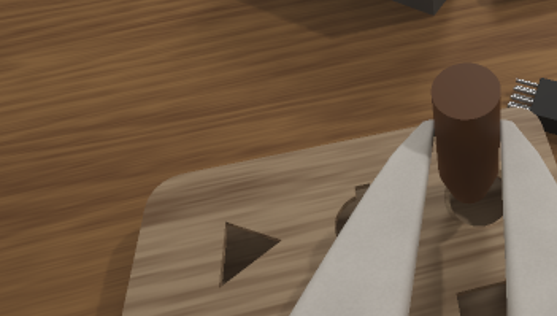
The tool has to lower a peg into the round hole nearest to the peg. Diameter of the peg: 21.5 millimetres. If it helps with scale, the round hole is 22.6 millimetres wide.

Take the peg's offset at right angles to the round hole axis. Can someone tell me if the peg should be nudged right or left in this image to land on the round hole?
It should be nudged right.
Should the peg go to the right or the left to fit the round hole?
It should go to the right.
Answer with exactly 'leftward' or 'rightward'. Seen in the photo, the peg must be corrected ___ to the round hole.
rightward
